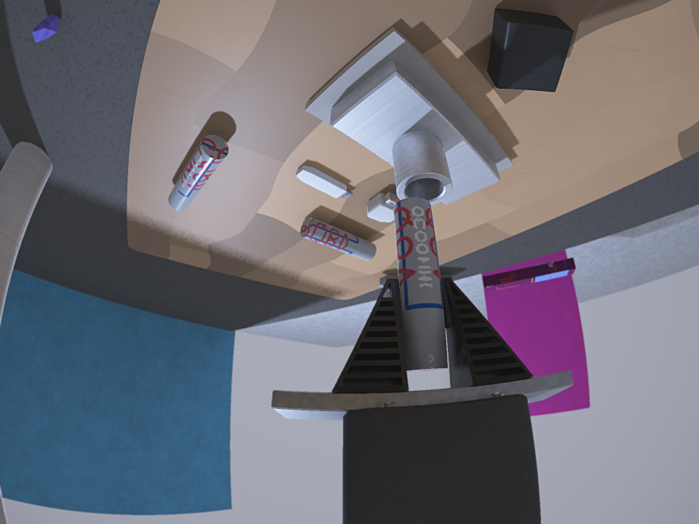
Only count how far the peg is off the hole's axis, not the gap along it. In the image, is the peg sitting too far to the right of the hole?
No
